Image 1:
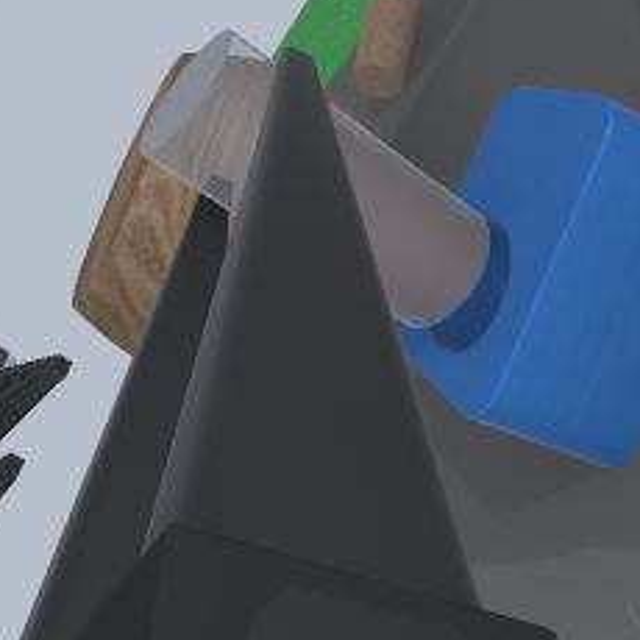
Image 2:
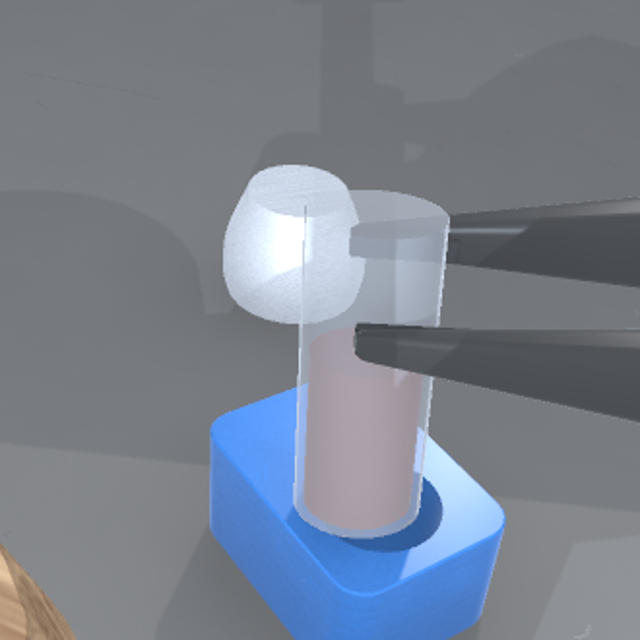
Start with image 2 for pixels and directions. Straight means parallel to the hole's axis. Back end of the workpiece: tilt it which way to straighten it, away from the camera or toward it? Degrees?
Toward the camera, 12°

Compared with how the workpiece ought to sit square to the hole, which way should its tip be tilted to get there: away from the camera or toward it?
Away from the camera

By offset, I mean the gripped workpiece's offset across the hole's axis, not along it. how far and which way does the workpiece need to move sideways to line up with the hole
4.8 mm right

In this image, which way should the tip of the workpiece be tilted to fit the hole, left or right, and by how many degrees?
Left, 3 degrees

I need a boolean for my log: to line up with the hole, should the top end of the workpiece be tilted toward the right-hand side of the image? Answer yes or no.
yes

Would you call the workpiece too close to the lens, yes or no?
Yes

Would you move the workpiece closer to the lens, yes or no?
No

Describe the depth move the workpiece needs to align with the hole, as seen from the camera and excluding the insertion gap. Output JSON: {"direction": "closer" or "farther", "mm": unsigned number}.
{"direction": "farther", "mm": 3.7}
